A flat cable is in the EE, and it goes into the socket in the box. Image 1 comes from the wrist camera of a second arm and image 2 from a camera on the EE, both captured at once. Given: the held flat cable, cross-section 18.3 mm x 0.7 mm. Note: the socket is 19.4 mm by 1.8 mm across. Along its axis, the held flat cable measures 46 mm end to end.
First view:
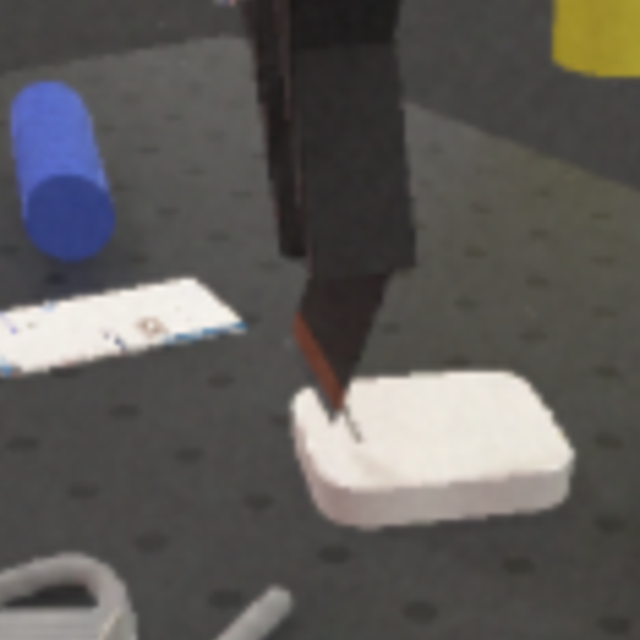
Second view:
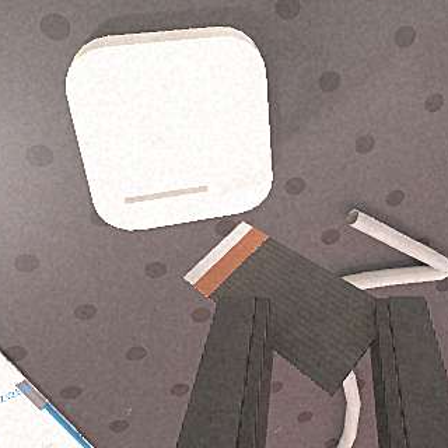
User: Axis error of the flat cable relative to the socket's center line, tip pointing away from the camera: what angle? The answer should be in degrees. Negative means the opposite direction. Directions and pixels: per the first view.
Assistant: 28
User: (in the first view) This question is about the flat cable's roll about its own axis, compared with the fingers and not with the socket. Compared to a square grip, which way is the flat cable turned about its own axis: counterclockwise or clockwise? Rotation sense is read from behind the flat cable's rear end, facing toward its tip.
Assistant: counterclockwise
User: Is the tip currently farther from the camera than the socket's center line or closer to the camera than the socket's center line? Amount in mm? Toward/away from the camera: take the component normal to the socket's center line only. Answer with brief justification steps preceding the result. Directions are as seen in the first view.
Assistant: The first view: tip at (311, 384), socket at (349, 419)
The second view: tip at (214, 249), socket at (166, 195)
Let g be the gap along the axis, d the offset away from the first view's camera, and s the offset to the right in the first view
s ≈ -6.8 mm
In the first view it looks 6.0 mm out along the axis: 0.89 g + 0.46 d + 0.01 s = 6.0
In the second view it looks 10.6 mm across the axis (right is positive): -1.0 d + 0.05 s = 10.6
Solving: g = 12.5 mm, d = -10.9 mm
So: closer, 10.9 mm
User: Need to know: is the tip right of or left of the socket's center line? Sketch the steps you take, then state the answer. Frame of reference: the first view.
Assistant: Tip at (311, 384), socket at (349, 419)
Gap along the axis ≈ 12.4 mm
Pushed straight in, it lands at (312, 446)
Its miss has a component of 37.0 px left
Scale that way ≈ 5.45 px/mm
Offset = 37.0 / 5.45 = 6.8 mm
So: left
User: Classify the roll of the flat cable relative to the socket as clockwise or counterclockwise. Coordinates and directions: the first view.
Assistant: counterclockwise
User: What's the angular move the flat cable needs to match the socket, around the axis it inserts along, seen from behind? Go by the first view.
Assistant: 19 degrees clockwise
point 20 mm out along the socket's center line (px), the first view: (348, 319)
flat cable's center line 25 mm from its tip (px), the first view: (341, 296)
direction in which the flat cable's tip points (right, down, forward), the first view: [-0.28, 0.46, 0.84]
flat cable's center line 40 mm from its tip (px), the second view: (339, 333)
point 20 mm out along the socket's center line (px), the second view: (167, 249)
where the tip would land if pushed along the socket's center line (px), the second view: (210, 217)
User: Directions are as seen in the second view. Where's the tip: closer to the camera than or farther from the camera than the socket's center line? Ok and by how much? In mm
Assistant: farther, 8.1 mm
